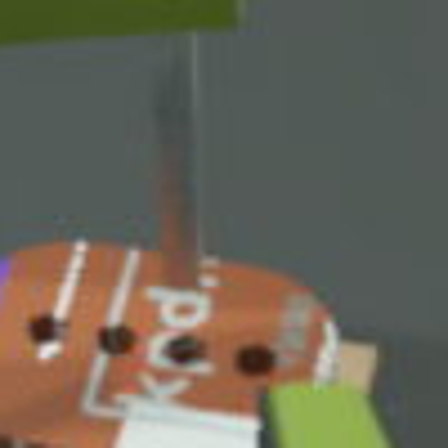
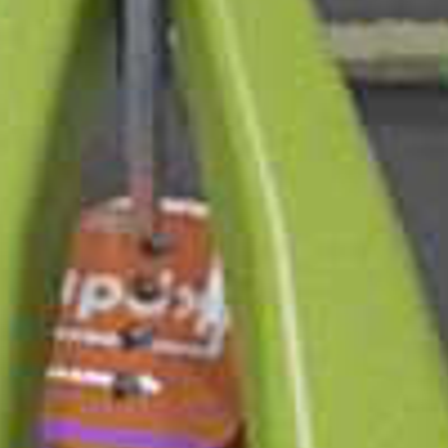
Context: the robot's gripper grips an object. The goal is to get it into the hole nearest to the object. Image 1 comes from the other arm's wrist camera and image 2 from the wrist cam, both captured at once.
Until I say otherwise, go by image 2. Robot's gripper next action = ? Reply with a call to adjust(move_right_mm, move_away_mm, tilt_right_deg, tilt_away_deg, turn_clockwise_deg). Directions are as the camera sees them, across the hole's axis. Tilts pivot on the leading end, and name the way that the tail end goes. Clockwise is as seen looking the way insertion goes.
adjust(0.0, -0.1, 0, 0, 0)
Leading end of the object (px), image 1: (183, 280)
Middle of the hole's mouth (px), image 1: (184, 350)
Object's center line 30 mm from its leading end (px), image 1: (176, 81)
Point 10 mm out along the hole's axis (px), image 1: (182, 291)
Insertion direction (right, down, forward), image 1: [0.07, 0.65, 0.76]
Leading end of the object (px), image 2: (146, 227)
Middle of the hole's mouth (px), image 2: (147, 290)
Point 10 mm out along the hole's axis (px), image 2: (146, 237)
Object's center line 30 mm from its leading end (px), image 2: (145, 53)
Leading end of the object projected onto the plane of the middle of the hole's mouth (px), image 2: (147, 289)
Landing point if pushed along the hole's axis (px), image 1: (185, 350)
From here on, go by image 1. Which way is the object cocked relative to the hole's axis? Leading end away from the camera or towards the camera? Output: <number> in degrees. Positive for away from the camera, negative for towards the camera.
0
